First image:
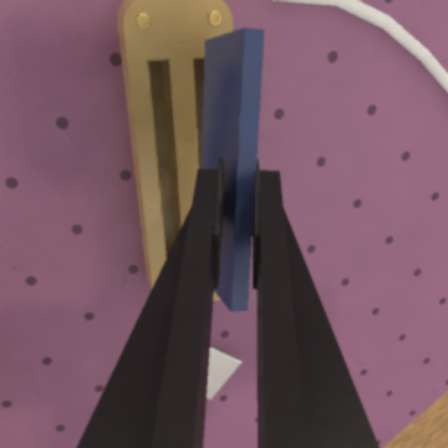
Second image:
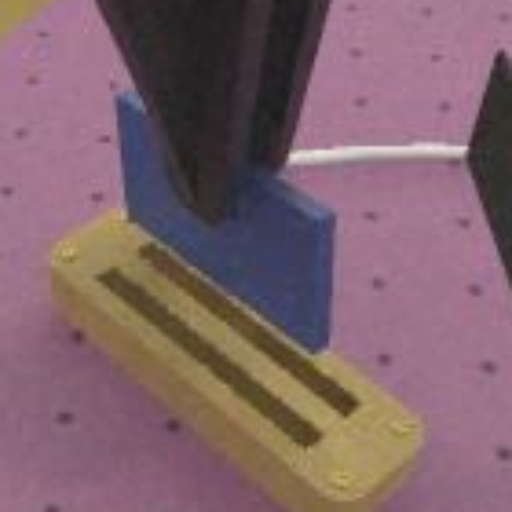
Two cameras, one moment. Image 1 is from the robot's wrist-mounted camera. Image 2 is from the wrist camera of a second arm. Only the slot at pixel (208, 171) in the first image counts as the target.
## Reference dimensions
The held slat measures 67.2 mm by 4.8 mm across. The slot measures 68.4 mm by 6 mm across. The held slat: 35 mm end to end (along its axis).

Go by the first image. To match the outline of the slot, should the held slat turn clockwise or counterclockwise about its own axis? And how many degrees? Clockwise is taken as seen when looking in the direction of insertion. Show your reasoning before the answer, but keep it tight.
Across its leading end, its midline runs from [206, 271] to [212, 40]
Matched to the slot, that would run from [218, 270] to [199, 40]
So it's rolled about 7° clockwise
=> counterclockwise, 7 deg
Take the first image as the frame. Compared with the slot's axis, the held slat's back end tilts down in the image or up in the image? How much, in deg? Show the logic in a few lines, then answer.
Leading end at [209, 164]
30 mm back along its center line: [240, 179]
If it were straight, that would be at [238, 200]
The difference has a component of 19.9 px up in the image
At about 3.78 px/mm, that's 19.9 / 3.78 = 5.3 mm
Its back end leans asin(5.3 / 30) = 10° that way, so its leading end points down in the image
=> up, 10 deg
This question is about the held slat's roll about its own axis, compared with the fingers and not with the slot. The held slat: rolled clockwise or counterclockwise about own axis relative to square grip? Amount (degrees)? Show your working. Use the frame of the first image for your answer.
Across its leading end, its midline runs from [206, 271] to [212, 40]
Square in the fingers, that would run from [208, 271] to [210, 40]
So it's rolled about 1° clockwise
=> clockwise, 1 deg
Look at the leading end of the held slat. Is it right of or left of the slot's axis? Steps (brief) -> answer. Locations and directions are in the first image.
Leading end at [209, 164], slot at [208, 171]
Gap along the axis ≈ 12.6 mm
Pushed straight in, it lands at [199, 152]
Its miss has a component of 8.3 px left
Scale that way ≈ 3.03 px/mm
Offset = 8.3 / 3.03 = 2.7 mm
=> left
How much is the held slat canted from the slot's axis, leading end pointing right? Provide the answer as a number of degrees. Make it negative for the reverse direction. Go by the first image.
-1
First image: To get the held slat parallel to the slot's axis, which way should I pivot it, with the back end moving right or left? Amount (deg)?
left, 1 deg
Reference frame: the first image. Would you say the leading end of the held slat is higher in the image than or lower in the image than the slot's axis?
higher
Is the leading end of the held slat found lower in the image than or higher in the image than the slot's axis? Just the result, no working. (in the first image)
higher
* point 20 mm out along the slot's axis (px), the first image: [225, 193]
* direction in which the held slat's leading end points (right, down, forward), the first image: [-0.30, -0.35, 0.89]
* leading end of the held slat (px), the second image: [219, 276]
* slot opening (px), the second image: [243, 322]
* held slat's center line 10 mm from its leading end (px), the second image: [218, 242]
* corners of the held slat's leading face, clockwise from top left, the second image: [127, 218], [142, 210], [329, 346], [312, 356]
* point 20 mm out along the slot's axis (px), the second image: [252, 264]
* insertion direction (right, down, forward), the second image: [-0.01, 0.65, 0.76]
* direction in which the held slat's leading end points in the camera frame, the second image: [0.09, 0.75, 0.66]
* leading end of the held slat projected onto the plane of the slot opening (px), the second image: [215, 312]
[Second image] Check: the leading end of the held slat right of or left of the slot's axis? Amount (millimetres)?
left, 6.9 mm
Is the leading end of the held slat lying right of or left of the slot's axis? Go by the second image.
left
